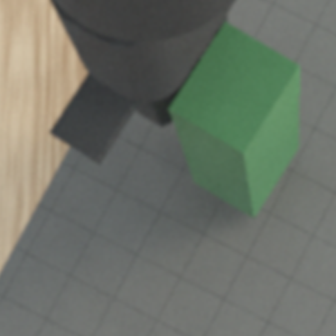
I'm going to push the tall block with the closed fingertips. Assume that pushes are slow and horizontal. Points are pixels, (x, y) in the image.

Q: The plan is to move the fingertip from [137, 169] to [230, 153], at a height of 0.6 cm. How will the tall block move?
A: It slides along with almost no turn.
